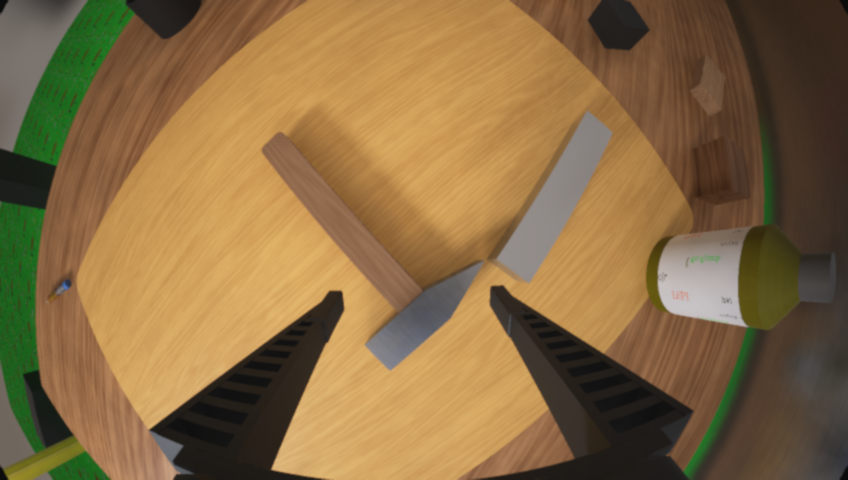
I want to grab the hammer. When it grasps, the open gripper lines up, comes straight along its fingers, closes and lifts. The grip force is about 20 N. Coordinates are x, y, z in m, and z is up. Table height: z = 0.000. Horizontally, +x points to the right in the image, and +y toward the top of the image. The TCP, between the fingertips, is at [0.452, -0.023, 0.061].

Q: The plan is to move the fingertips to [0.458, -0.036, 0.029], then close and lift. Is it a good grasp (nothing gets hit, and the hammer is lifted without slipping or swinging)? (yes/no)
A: no
